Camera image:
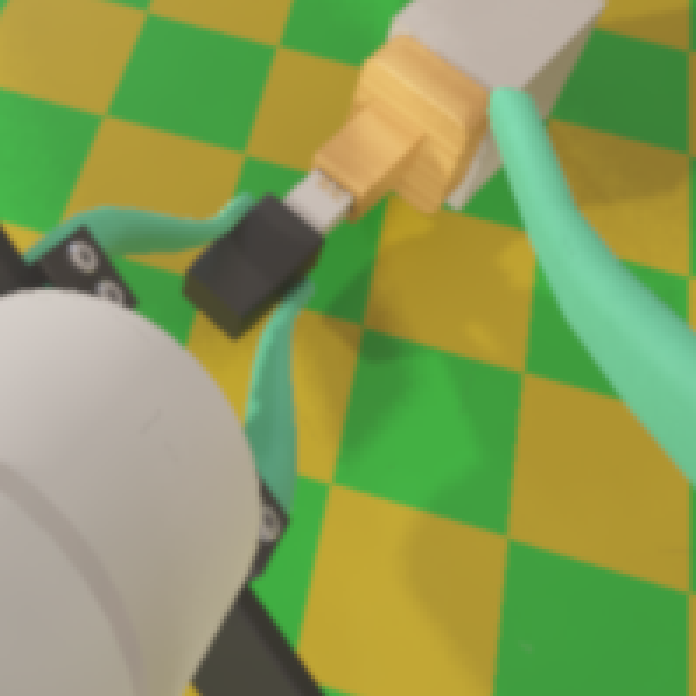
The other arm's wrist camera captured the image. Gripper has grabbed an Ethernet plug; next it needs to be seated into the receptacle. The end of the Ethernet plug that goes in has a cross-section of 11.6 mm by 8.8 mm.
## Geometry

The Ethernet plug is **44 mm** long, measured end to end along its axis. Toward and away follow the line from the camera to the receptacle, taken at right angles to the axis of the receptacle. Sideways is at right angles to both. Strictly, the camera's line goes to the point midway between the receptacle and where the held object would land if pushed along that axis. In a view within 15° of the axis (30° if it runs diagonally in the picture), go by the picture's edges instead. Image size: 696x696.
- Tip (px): (333, 190)
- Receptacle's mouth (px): (333, 190)
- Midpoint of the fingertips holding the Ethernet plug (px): (276, 243)
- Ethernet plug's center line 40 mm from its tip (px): (222, 294)
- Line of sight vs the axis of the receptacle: 59°

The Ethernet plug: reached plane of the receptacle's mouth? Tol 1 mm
Yes
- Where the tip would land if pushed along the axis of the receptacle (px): (333, 190)

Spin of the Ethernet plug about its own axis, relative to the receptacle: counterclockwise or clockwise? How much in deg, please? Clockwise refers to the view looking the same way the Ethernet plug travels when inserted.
Hard to tell from this view: somewhere between 12° clockwise and 22° counterclockwise. I'd look again from closer, or from another side.
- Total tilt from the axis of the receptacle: 0°
